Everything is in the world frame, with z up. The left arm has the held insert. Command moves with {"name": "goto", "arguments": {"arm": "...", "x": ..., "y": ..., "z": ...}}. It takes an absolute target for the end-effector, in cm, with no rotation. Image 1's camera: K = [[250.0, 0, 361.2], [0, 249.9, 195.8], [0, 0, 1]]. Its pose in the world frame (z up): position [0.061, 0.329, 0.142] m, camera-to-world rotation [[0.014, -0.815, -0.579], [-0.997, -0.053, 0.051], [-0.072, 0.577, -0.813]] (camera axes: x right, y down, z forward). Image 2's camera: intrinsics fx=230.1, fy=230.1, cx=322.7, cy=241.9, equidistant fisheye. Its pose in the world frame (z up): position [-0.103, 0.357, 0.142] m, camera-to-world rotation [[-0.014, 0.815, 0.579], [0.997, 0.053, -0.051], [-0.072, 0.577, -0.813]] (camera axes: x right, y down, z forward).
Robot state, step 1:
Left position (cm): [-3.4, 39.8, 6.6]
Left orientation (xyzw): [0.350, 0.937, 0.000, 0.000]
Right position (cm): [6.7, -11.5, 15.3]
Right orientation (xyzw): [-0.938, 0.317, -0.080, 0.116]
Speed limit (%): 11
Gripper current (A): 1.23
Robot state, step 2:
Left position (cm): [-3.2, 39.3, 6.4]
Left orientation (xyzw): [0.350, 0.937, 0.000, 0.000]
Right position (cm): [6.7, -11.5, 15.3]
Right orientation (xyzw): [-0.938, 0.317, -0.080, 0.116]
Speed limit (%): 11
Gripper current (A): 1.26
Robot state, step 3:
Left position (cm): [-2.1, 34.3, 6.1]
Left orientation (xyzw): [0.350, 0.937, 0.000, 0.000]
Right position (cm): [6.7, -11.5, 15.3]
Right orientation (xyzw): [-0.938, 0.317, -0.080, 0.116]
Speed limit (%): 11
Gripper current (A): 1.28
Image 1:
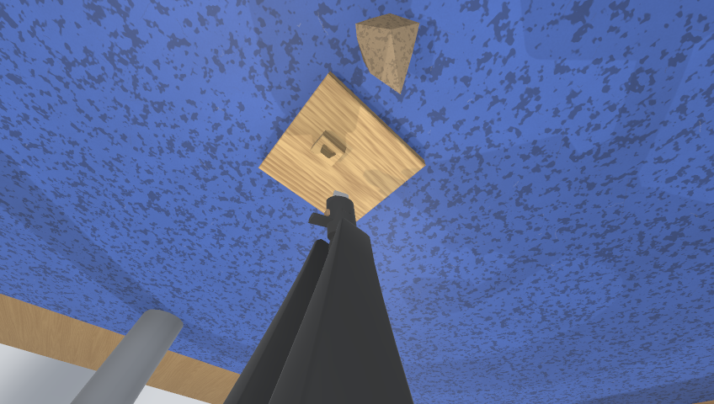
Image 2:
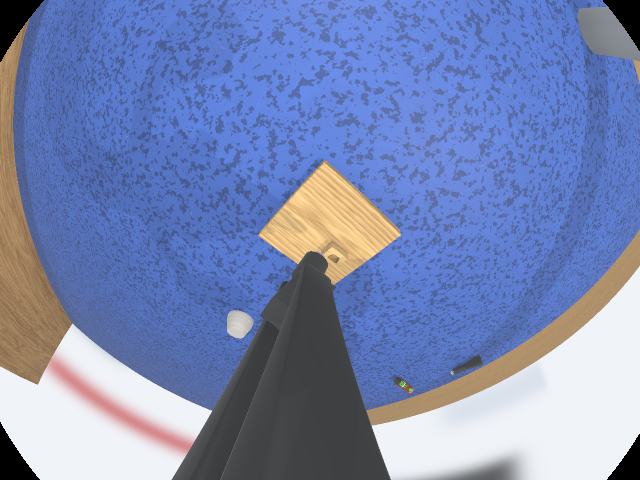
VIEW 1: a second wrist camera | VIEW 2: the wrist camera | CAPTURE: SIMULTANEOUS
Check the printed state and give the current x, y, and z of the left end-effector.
[-2.1, 34.3, 6.1]
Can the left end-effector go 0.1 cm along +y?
{"name": "goto", "arguments": {"arm": "left", "x": -2.1, "y": 34.4, "z": 6.1}}
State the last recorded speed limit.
11%
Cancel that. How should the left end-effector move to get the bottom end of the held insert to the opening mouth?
{"name": "goto", "arguments": {"arm": "left", "x": -0.5, "y": 35.2, "z": 4.3}}
